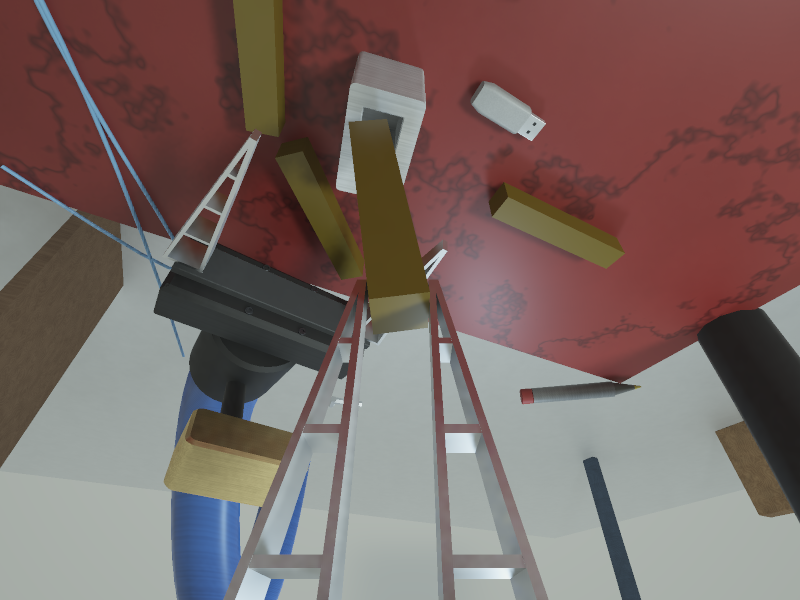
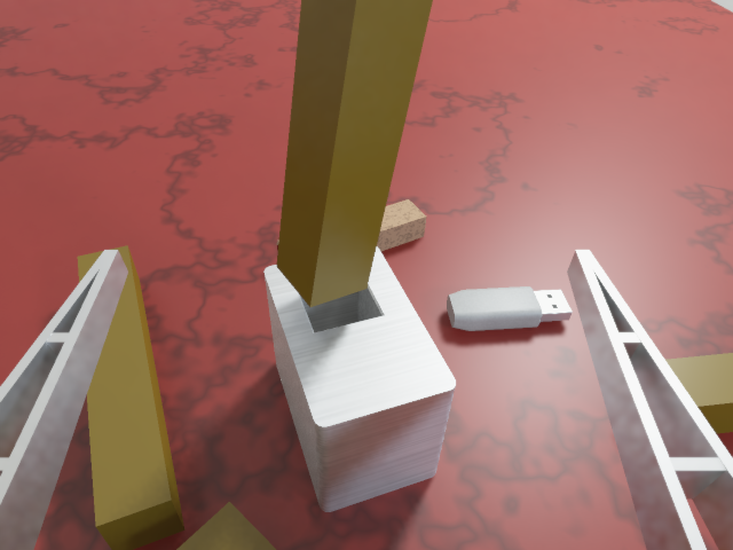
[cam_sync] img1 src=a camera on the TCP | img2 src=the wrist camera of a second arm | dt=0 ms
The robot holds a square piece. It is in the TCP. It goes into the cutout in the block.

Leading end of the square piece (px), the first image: (369, 138)
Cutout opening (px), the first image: (379, 132)
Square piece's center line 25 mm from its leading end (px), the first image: (374, 167)
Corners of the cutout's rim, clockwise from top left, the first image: (363, 107), (403, 118), (394, 154), (357, 145)
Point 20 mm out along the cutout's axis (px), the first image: (377, 152)
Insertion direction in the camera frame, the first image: [0.00, -0.75, 0.66]
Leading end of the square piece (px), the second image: (321, 277)
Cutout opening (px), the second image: (337, 298)
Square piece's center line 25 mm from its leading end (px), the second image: (334, 196)
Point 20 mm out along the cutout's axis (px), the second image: (337, 242)
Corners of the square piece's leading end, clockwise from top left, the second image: (276, 266), (331, 251), (366, 288), (310, 307)
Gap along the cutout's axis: 9 mm
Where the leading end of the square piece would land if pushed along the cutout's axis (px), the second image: (322, 302)
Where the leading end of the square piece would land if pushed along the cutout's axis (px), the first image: (370, 129)

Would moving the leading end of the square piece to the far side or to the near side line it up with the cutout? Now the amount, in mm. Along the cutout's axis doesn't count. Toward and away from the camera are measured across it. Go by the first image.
0 mm

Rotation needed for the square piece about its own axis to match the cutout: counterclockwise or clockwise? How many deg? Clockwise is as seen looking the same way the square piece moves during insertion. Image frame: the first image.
Clockwise, 15 degrees

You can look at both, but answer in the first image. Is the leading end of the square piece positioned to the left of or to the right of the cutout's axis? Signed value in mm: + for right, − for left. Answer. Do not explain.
-4

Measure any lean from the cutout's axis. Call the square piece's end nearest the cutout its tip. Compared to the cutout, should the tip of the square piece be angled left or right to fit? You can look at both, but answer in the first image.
Right.

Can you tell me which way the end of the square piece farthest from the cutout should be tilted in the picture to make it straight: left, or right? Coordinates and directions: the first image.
Left
